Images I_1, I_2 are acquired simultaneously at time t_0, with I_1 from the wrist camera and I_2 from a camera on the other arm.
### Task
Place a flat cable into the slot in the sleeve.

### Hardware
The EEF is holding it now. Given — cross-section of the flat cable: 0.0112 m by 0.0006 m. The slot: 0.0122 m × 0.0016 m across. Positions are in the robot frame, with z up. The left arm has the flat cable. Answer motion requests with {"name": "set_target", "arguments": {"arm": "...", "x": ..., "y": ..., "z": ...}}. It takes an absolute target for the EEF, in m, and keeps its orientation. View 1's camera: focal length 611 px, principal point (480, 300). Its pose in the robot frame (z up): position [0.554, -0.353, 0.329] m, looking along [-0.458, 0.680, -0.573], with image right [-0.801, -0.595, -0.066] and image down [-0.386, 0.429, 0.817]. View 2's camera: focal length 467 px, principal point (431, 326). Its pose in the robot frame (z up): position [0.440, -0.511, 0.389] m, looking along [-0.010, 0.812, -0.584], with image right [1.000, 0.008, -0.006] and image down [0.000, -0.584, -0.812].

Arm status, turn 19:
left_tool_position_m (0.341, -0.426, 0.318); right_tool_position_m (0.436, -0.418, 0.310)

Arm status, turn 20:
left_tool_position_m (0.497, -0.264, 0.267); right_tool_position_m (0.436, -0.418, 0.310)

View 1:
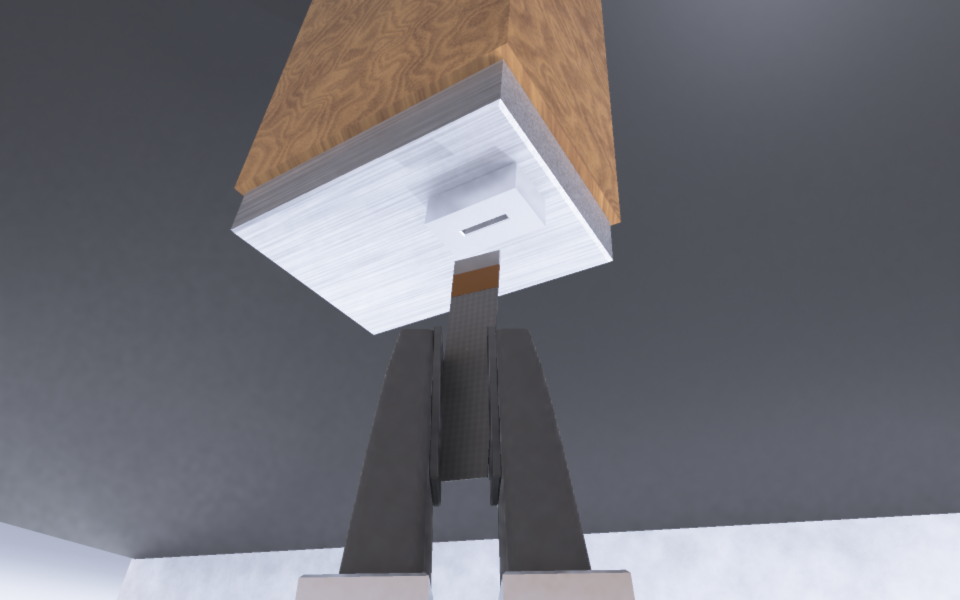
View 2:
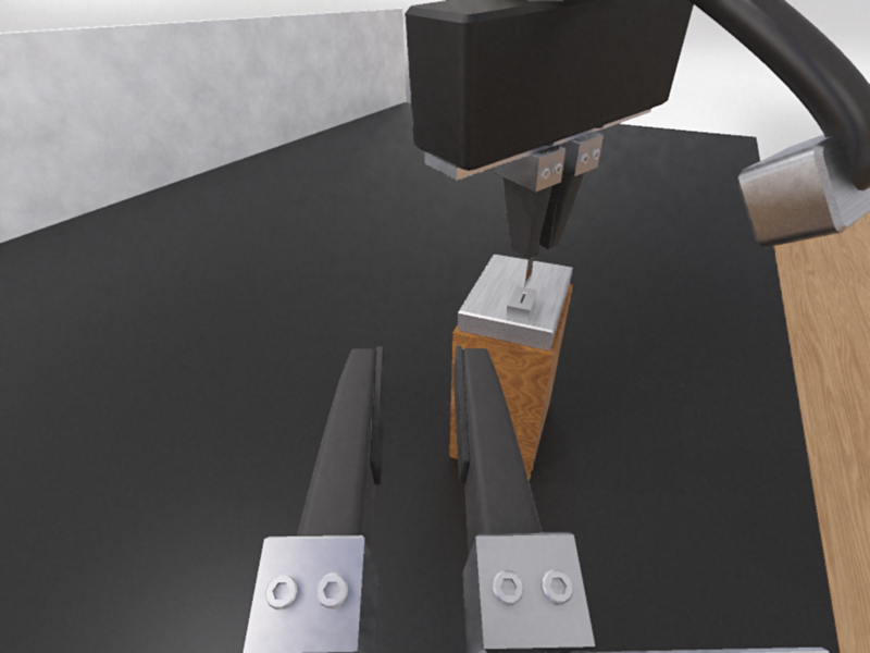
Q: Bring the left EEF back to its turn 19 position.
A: {"name": "set_target", "arguments": {"arm": "left", "x": 0.341, "y": -0.426, "z": 0.318}}
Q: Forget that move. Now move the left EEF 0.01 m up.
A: {"name": "set_target", "arguments": {"arm": "left", "x": 0.497, "y": -0.264, "z": 0.277}}
